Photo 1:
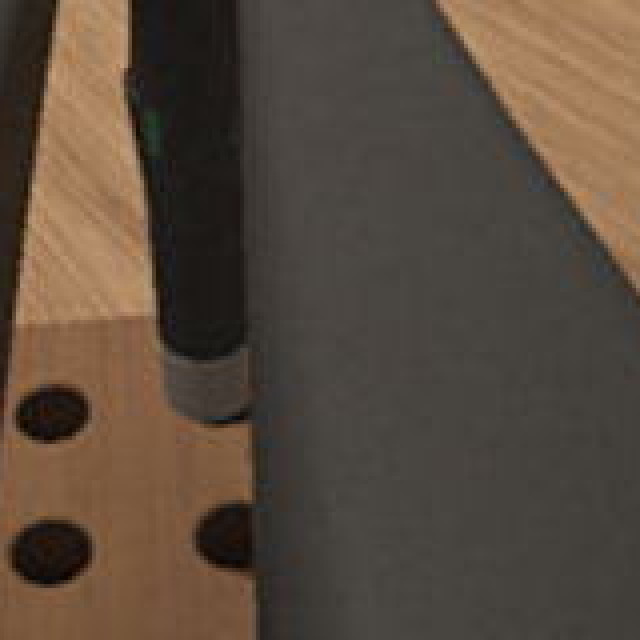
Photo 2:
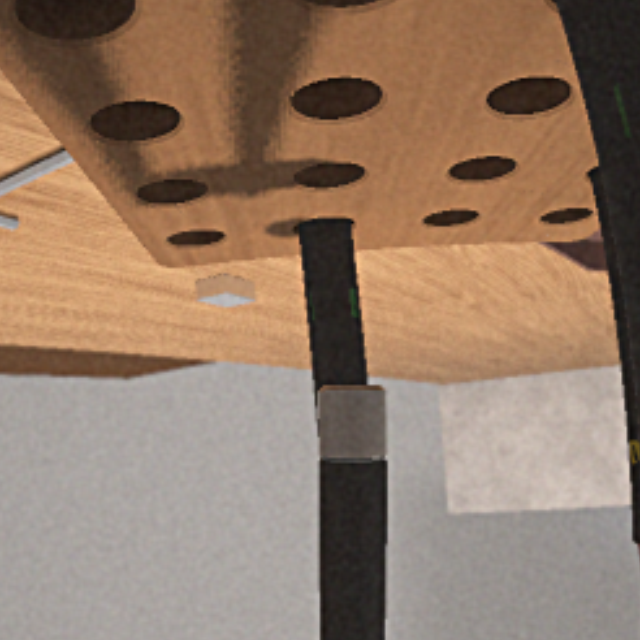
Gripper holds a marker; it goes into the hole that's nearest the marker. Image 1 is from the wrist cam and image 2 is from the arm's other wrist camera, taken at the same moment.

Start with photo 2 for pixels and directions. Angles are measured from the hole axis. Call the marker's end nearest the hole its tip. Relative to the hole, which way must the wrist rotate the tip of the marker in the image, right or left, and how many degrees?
Left, 5 degrees
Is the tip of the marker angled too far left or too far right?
Too far right
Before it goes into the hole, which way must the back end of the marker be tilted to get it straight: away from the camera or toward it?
The back end must be tilted 3° toward the camera.
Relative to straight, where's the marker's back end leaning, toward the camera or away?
It's leaning away from the camera.
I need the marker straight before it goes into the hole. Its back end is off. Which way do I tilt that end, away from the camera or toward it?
Toward the camera.
